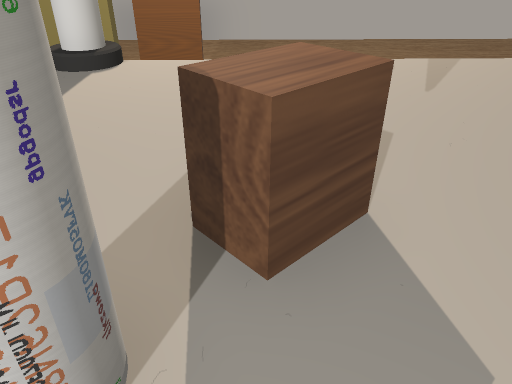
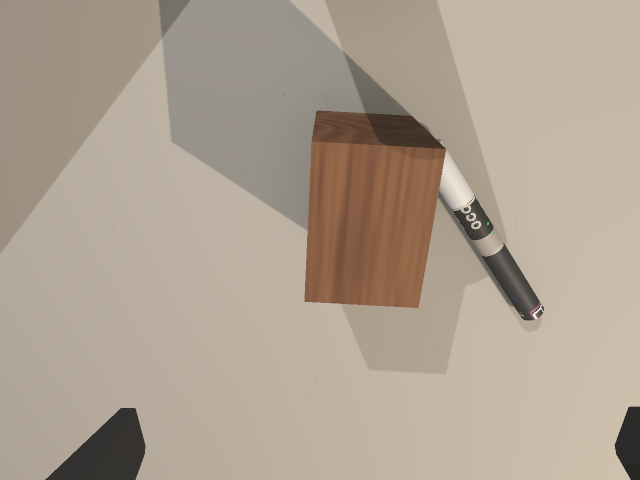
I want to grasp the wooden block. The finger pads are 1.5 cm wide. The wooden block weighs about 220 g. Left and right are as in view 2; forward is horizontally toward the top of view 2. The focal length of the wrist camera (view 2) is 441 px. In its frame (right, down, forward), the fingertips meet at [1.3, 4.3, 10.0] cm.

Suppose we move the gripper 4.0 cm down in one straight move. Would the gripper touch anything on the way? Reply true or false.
false
